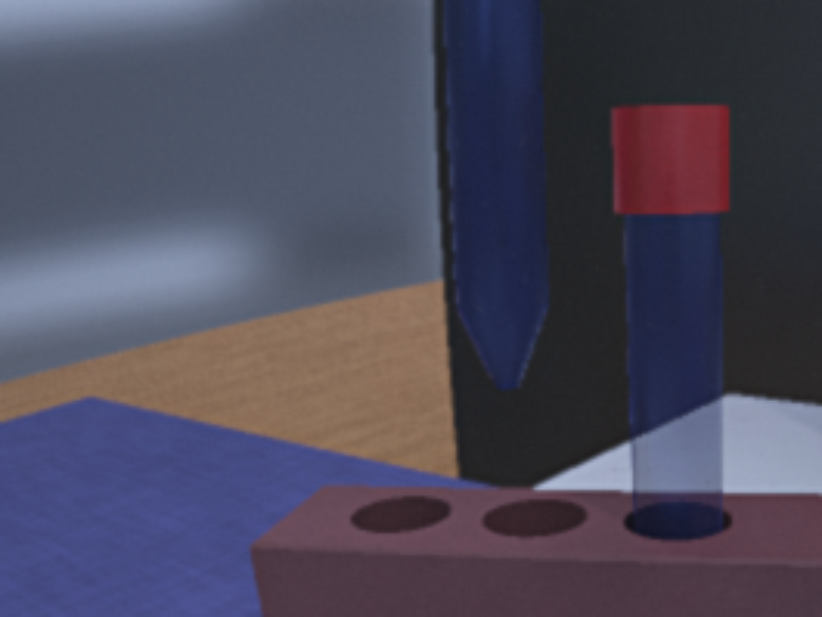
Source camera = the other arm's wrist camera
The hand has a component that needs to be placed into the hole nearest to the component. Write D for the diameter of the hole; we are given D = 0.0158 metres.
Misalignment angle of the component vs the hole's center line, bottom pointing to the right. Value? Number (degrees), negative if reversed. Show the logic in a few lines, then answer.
Bottom at (507, 386)
50 mm back along its center line: (493, 23)
If it were straight, that would be at (493, 23)
The difference has a component of 0.0 px to the right
At about 7.5 px/mm, that's 0.0 / 7.5 = 0.0 mm
Its upper end leans asin(0.0 / 50) = 0° that way
Final answer: 0

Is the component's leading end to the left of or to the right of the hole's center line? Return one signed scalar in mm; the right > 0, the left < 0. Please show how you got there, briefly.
Bottom at (507, 386), hole at (534, 517)
Gap along the axis ≈ 20.2 mm
Pushed straight in, it lands at (517, 521)
Its miss has a component of 17.7 px to the left
Scale that way ≈ 6.8 px/mm
Offset = 17.7 / 6.8 = 2.6 mm
Final answer: -2.6

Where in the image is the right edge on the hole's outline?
(587, 513)

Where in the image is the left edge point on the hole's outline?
(481, 521)

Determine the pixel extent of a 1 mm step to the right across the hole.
6.8

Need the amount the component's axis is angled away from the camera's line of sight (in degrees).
77°

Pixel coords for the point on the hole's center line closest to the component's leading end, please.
(526, 382)
